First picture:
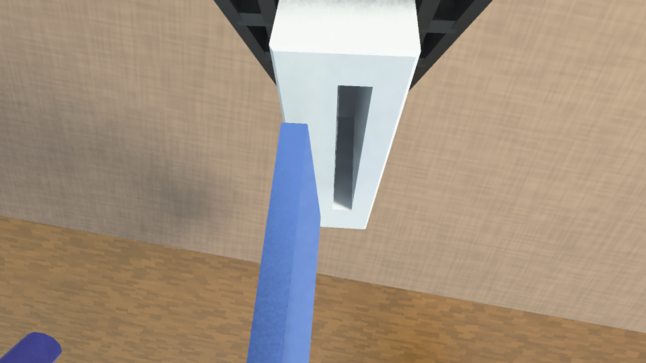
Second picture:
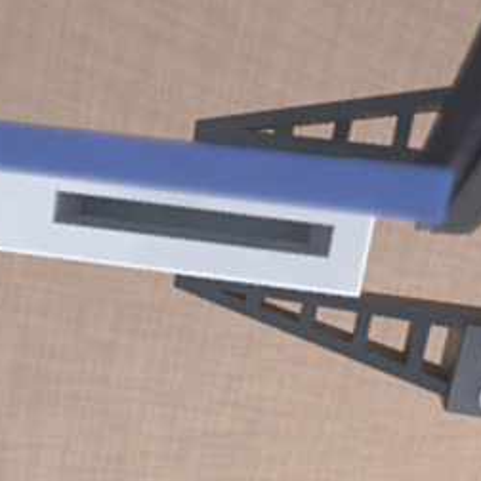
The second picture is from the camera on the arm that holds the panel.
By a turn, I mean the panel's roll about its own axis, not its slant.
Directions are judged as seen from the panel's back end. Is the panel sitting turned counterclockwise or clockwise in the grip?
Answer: clockwise
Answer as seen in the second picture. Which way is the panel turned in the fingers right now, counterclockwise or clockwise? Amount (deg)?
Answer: 4° clockwise
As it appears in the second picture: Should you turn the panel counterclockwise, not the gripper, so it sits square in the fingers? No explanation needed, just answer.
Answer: yes
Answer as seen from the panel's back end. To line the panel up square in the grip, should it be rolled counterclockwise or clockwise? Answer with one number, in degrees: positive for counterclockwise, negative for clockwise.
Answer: 4
